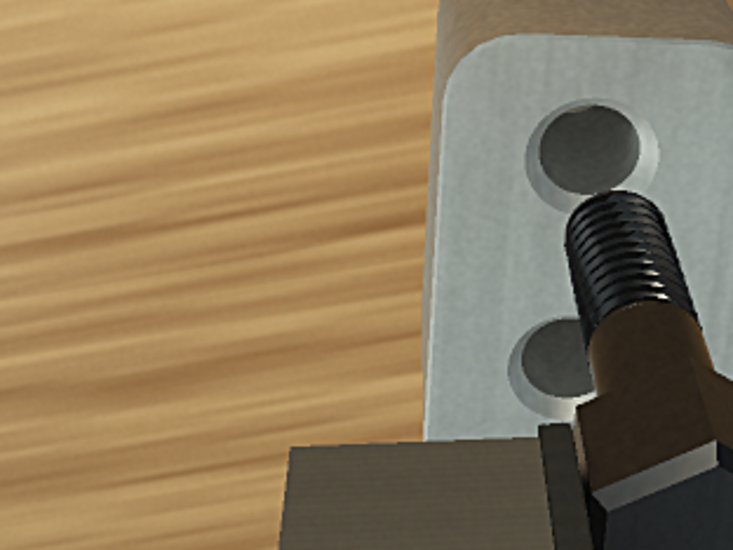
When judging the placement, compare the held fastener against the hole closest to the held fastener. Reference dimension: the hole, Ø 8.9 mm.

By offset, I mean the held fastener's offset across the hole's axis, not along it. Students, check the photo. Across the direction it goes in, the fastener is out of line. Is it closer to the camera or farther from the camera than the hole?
Closer
